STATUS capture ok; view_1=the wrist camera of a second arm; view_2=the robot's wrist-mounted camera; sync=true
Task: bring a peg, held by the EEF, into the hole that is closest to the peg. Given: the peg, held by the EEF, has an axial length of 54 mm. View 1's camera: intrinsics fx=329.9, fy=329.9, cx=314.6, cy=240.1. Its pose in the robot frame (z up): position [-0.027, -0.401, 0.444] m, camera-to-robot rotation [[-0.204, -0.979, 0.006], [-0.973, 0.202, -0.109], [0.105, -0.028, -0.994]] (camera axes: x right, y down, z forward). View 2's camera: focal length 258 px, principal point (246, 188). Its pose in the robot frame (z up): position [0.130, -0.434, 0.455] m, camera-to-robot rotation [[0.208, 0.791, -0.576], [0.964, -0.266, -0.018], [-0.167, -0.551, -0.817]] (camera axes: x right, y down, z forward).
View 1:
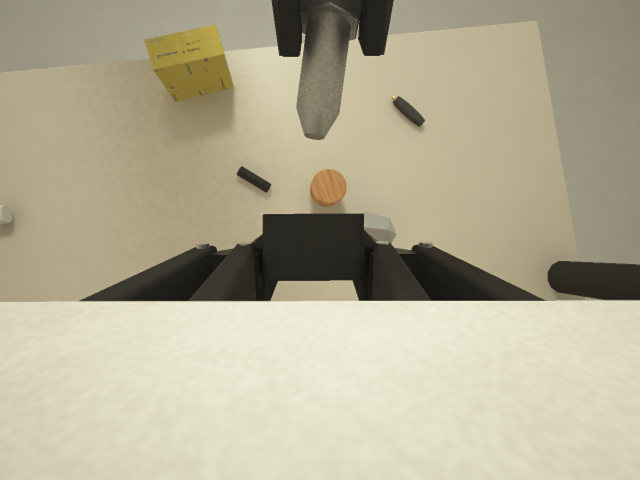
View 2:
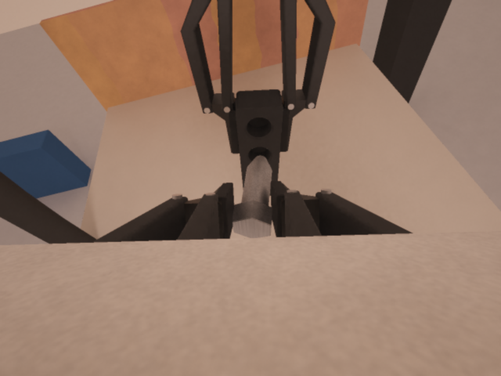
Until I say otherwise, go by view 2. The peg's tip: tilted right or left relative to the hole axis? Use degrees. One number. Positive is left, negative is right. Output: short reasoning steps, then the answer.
Tip at (260, 159)
50 mm back along its center line: (252, 223)
If it were straight, that would be at (264, 223)
The difference has a component of 11.8 px left
At about 1.74 px/mm, that's 11.8 / 1.74 = 6.8 mm
Its back end leans asin(6.8 / 50) = 8° that way, so its tip points right
So: -8
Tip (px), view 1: (314, 136)
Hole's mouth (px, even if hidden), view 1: (314, 216)
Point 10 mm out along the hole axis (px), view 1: (314, 189)
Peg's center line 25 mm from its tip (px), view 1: (322, 71)
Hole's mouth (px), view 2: (259, 128)
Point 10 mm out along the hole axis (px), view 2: (259, 137)
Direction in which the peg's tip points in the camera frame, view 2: [0.13, -0.80, 0.59]
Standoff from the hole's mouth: 30.5 mm
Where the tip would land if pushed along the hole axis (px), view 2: (259, 130)
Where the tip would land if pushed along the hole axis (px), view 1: (314, 216)
